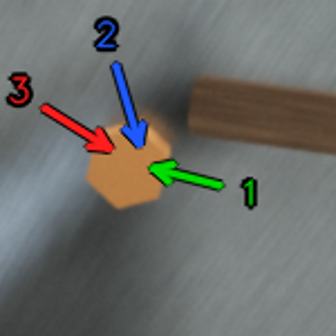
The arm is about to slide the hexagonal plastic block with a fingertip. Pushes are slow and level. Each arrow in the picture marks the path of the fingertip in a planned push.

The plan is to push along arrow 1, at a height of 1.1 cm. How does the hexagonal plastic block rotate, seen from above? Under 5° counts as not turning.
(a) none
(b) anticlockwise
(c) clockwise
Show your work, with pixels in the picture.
The push goes from [219, 185] to [153, 168].
In the picture, it goes mostly left.
The center of mass is at [130, 162].
The push's line passes through the center of mass.
Pushing left, through the center of mass, slides it with almost no turn.
Answer: a
